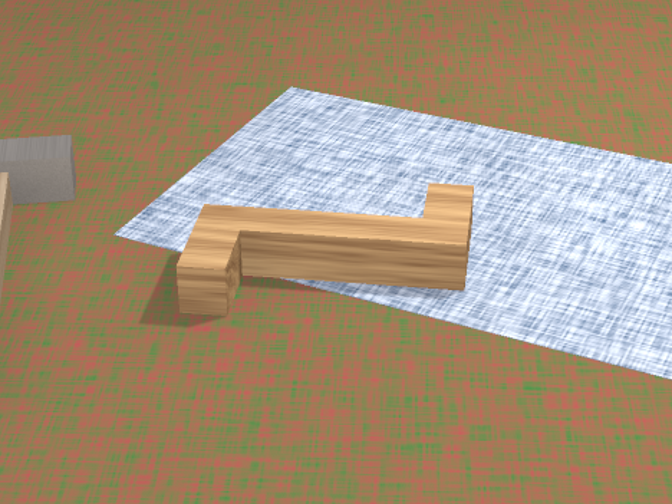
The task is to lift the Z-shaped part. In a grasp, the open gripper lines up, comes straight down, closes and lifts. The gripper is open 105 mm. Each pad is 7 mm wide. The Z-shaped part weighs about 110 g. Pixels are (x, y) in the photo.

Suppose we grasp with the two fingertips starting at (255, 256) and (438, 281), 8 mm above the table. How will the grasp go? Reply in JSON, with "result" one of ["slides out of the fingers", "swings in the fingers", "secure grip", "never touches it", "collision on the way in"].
{"result": "collision on the way in"}
